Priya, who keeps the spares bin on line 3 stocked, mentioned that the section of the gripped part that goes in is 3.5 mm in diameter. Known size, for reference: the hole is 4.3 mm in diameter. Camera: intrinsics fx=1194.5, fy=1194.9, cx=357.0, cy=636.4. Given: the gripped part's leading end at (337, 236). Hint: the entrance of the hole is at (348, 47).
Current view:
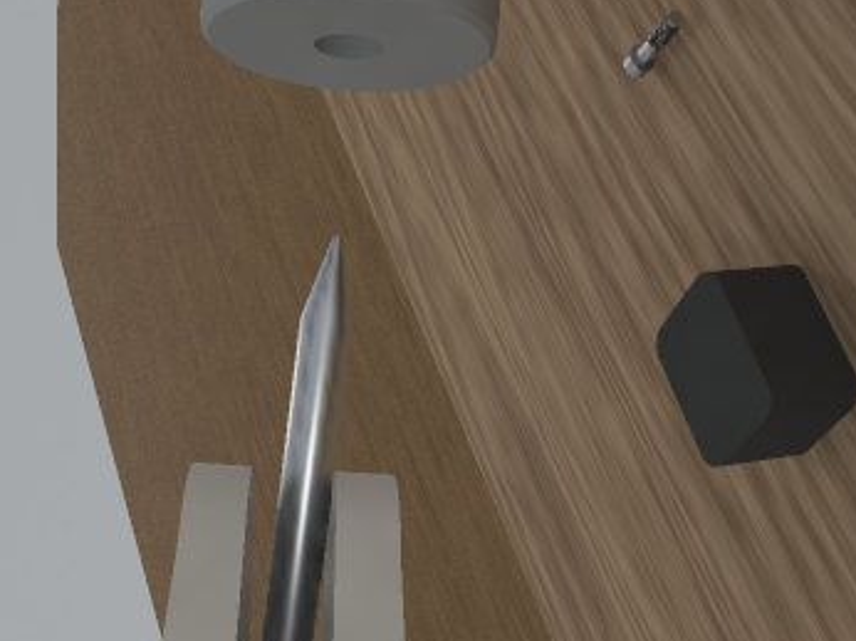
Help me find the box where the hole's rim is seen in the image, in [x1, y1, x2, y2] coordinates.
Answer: [313, 34, 383, 59]
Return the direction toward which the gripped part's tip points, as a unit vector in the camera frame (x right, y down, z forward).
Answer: [0.13, -0.97, -0.21]
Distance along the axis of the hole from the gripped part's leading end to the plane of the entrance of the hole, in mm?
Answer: 11.0 mm
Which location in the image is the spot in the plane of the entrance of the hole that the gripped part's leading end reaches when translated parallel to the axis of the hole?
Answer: (347, 52)
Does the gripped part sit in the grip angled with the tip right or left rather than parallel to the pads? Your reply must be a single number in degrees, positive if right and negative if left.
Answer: +4
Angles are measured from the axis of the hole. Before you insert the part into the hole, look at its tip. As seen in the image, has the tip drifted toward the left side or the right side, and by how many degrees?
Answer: The right side, 4 degrees
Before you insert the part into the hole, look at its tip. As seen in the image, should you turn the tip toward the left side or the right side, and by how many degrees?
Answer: The left side, 4 degrees
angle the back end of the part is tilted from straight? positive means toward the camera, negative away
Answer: -4°
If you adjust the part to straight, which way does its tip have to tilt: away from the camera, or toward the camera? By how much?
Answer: Away from the camera, 4 degrees
